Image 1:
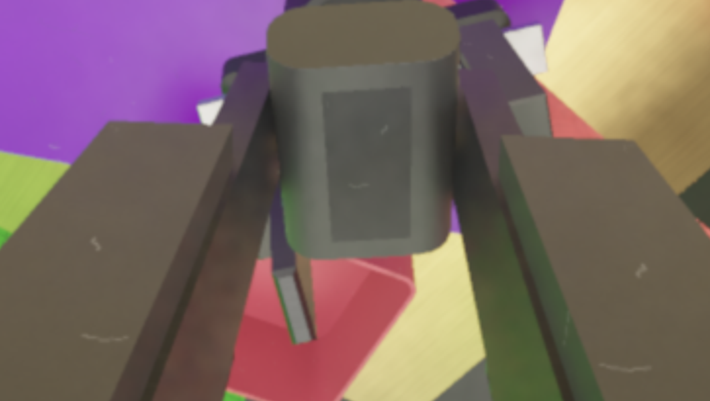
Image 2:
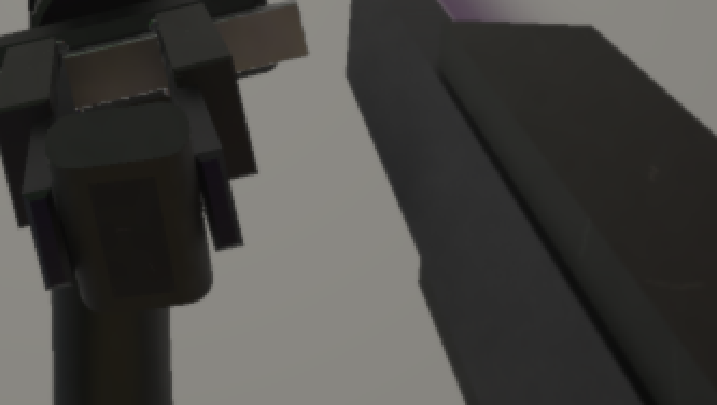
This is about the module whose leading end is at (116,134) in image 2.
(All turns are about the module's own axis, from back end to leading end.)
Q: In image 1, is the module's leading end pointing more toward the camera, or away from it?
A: Away

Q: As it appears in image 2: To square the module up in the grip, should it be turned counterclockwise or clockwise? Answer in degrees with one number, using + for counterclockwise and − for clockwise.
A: 6
